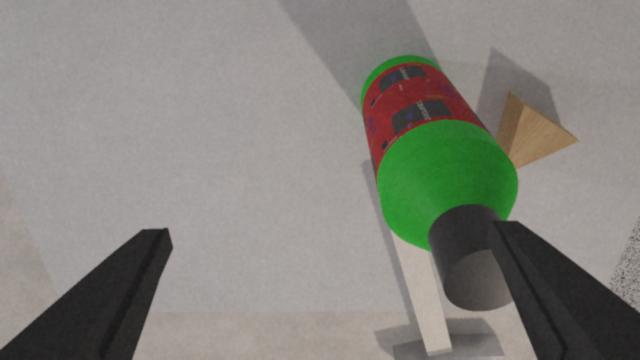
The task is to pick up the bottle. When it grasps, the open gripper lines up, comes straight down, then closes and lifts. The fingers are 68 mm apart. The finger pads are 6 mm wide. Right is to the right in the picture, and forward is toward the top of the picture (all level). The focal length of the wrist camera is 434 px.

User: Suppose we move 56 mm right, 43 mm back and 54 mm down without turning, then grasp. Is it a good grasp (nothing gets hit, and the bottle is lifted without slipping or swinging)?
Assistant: Yes.
